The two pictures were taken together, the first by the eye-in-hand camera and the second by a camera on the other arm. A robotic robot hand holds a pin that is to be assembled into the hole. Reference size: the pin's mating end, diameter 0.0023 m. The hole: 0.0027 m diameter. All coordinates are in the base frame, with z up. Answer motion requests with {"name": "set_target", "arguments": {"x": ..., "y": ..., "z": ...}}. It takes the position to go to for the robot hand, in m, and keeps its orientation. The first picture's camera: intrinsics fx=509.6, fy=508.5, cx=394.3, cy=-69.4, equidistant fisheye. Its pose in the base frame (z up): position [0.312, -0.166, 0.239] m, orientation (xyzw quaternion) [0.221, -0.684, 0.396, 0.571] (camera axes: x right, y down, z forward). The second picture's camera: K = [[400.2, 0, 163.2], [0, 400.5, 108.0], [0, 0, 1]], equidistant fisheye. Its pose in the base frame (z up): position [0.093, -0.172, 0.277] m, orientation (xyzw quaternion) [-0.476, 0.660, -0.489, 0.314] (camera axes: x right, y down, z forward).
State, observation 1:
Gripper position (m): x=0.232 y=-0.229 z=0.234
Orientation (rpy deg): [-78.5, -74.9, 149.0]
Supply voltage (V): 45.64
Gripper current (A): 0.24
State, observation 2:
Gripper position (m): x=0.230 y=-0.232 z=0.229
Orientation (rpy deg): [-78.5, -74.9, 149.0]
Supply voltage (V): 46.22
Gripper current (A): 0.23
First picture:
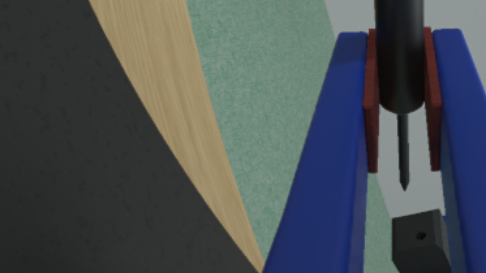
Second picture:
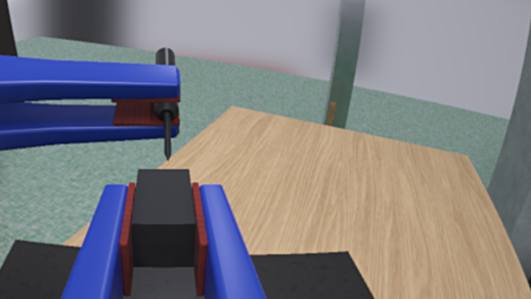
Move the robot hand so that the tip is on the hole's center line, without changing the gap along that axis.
{"name": "set_target", "arguments": {"x": 0.231, "y": -0.229, "z": 0.229}}

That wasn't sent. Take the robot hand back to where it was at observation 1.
{"name": "set_target", "arguments": {"x": 0.232, "y": -0.229, "z": 0.234}}
